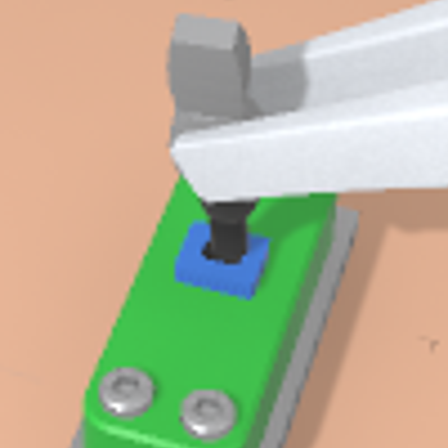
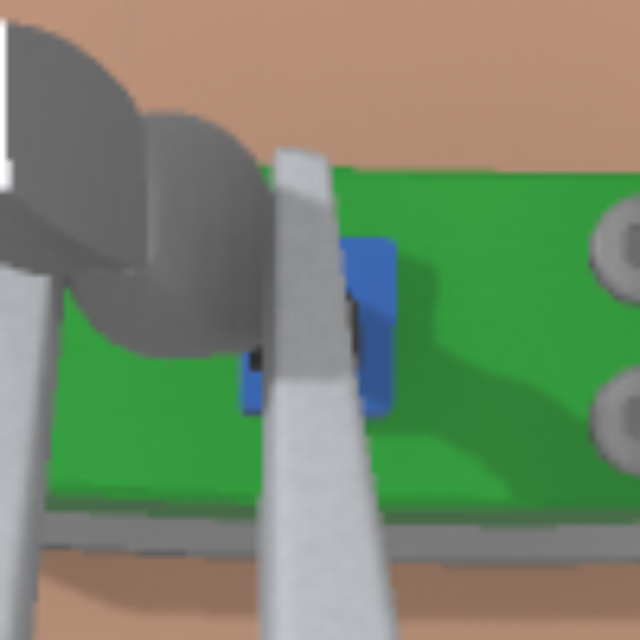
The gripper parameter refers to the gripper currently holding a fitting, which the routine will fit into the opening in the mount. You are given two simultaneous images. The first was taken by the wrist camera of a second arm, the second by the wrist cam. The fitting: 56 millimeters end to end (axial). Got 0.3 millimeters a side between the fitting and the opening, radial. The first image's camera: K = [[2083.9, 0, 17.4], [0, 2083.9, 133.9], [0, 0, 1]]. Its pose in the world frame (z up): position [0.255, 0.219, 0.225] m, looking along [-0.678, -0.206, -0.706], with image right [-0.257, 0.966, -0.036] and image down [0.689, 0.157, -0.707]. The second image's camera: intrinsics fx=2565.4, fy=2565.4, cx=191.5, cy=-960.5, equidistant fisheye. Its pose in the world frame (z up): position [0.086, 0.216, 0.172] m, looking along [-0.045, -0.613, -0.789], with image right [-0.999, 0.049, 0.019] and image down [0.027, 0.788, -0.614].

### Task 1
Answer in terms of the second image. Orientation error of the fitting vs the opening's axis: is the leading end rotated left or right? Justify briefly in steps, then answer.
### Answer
Leading end at (338, 335)
50 mm back along its center line: (23, 146)
If it were straight, that would be at (428, 141)
The difference has a component of 404.2 px left
At about 25.22 px/mm, that's 404.2 / 25.22 = 16.0 mm
Its tail end leans asin(16.0 / 50) = 19° that way, so its leading end points right
Final answer: Right

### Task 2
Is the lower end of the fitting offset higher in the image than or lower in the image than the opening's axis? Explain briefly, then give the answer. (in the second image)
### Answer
Leading end at (338, 335), opening at (319, 323)
Gap along the axis ≈ 0.6 mm
Pushed straight in, it lands at (337, 337)
Its miss has a component of 13.9 px down in the image
Scale that way ≈ 16.49 px/mm
Offset = 13.9 / 16.49 = 0.8 mm
Final answer: Lower

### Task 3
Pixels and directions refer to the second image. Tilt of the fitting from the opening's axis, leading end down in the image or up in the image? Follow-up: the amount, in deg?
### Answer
0°

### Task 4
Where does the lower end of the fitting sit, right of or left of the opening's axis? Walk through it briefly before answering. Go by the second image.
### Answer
Leading end at (338, 335), opening at (319, 323)
Gap along the axis ≈ 0.6 mm
Pushed straight in, it lands at (337, 337)
Its miss has a component of 17.7 px right
Scale that way ≈ 17.38 px/mm
Offset = 17.7 / 17.38 = 1.0 mm
Final answer: Right
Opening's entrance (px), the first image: (222, 252)
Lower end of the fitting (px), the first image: (230, 245)
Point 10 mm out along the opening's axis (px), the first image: (225, 200)
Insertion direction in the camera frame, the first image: [0.04, 0.71, 0.71]
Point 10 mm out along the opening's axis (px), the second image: (331, 294)
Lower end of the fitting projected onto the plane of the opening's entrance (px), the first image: (230, 248)

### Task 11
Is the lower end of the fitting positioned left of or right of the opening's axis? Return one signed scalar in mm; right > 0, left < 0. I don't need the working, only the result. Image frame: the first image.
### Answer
+1.0

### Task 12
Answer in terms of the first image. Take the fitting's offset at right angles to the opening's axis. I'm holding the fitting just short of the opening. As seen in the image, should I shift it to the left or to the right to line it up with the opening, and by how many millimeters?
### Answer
To the left, 1.0 mm

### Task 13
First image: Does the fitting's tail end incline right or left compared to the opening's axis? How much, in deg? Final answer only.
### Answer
Left, 4°

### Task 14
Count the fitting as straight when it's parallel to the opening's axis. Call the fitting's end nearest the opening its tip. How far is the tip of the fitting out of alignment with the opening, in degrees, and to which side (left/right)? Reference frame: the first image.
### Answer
4 degrees, right
